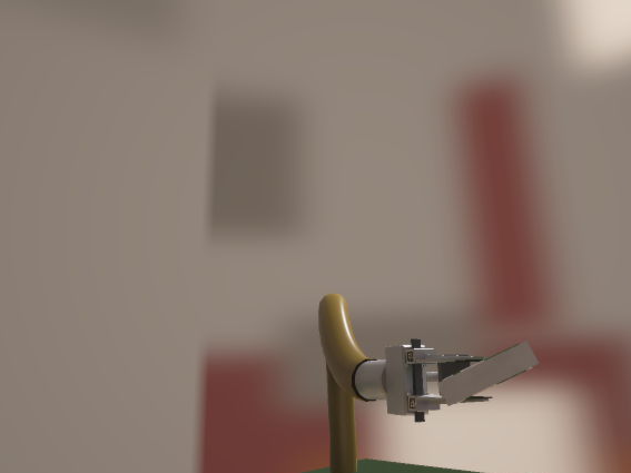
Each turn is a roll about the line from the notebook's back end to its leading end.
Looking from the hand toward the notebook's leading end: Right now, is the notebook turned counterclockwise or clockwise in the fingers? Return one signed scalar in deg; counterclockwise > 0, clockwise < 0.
-23.3
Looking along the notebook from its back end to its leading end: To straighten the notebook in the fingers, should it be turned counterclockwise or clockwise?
counterclockwise
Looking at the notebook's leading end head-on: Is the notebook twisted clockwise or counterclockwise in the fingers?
counterclockwise
